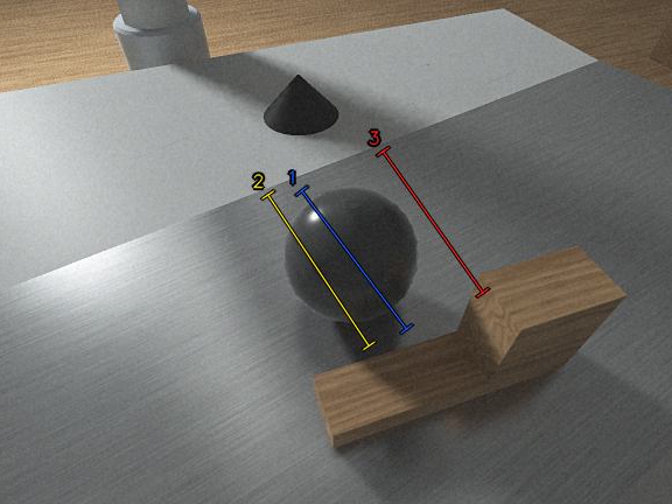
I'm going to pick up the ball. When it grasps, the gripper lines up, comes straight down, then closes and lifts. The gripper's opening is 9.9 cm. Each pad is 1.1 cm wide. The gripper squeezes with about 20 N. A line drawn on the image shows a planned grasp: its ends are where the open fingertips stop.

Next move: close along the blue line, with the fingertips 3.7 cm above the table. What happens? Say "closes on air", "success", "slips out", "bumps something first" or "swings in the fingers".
success
